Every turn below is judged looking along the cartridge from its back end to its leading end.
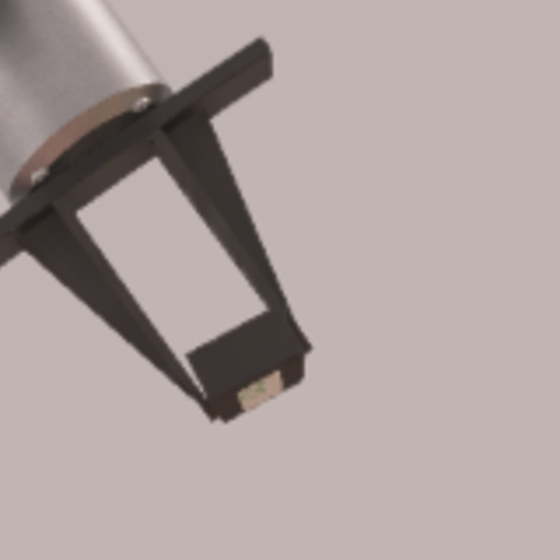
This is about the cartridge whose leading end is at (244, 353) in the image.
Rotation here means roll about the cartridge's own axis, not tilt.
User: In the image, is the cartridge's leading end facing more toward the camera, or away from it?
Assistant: Toward

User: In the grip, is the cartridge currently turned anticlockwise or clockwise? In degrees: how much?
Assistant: Anticlockwise, 7.6 degrees
